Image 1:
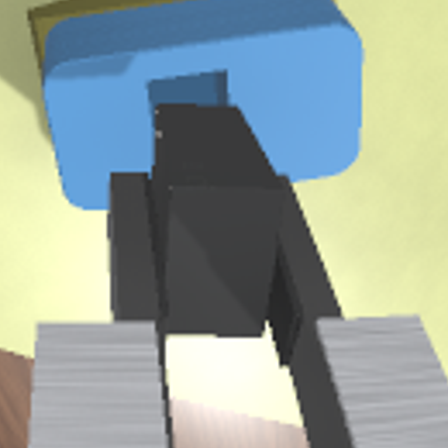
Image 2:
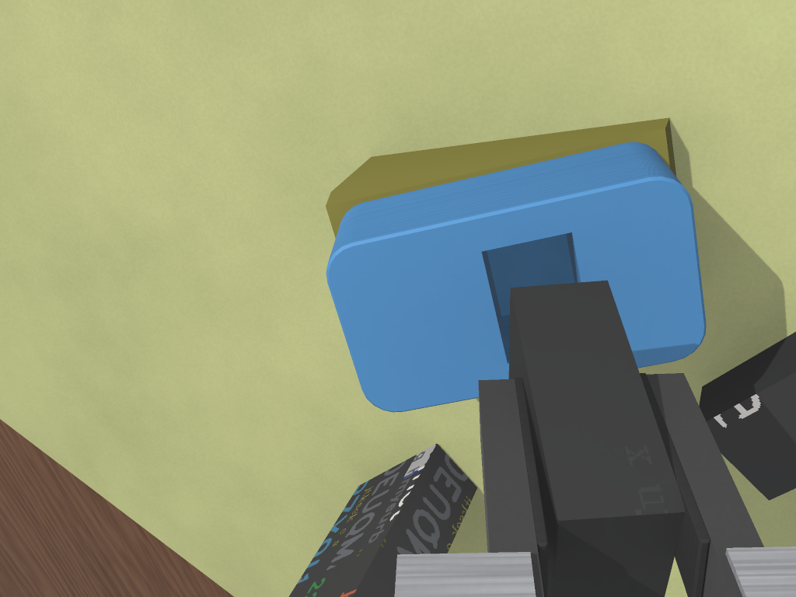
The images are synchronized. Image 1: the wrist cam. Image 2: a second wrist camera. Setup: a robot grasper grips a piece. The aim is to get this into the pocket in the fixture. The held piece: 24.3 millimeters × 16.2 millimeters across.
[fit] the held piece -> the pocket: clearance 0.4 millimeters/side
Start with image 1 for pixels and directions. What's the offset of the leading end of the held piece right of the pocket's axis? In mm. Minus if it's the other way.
-2

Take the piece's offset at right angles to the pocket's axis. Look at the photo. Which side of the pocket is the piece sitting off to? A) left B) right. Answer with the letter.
A

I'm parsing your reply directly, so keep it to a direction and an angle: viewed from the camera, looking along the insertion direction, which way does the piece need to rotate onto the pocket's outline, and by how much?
counterclockwise 10.4°

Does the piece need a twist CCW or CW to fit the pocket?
It needs a 10.4° twist CCW.

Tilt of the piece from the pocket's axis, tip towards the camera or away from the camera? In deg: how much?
15.2° away
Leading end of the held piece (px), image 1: [193, 162]
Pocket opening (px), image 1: [191, 126]
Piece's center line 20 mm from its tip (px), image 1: [203, 200]
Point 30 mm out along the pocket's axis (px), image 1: [212, 210]
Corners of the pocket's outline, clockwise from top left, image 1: [146, 80], [226, 69], [233, 167], [158, 178]
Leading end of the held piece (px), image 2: [555, 335]
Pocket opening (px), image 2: [538, 300]
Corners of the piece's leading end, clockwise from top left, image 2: [510, 286], [607, 279], [596, 380], [508, 386]
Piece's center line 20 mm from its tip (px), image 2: [576, 422]
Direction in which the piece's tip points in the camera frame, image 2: [-0.03, -0.65, 0.76]
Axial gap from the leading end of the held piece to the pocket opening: 14 mm
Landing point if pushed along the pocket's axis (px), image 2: [546, 300]
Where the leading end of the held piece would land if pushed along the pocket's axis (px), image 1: [184, 126]
